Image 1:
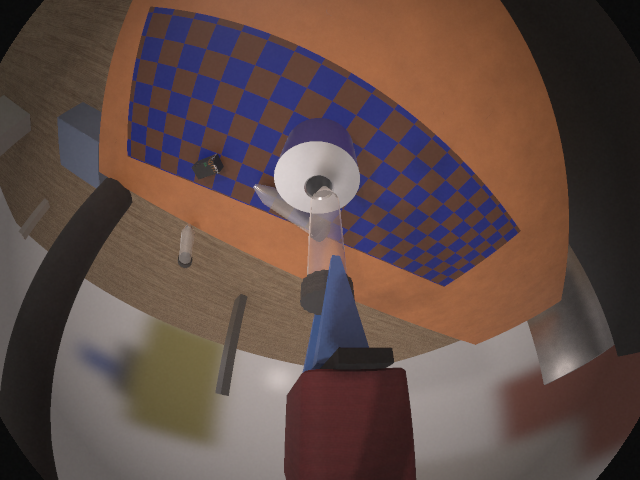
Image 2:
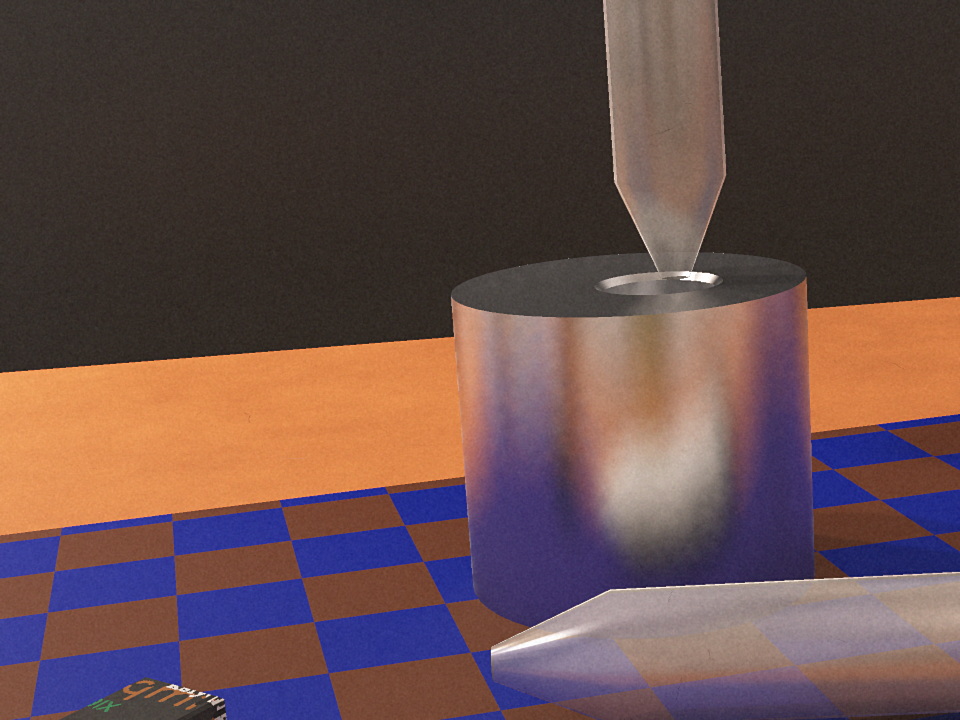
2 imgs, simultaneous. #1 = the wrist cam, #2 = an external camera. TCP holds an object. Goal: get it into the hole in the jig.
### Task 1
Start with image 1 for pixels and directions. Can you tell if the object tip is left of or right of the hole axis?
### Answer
Right
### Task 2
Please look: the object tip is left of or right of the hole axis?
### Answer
Right
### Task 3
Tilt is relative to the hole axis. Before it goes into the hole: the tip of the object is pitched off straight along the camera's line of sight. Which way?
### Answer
Away from the lens
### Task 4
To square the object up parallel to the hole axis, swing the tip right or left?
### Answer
Right
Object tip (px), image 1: (324, 188)
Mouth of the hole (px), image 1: (319, 187)
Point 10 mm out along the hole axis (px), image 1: (318, 193)
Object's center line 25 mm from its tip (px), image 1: (324, 203)
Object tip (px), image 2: (675, 277)
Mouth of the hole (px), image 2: (658, 282)
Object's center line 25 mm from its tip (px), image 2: (669, 168)
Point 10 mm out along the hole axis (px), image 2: (656, 239)
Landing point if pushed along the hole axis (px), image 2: (675, 279)
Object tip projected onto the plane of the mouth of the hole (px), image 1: (324, 188)
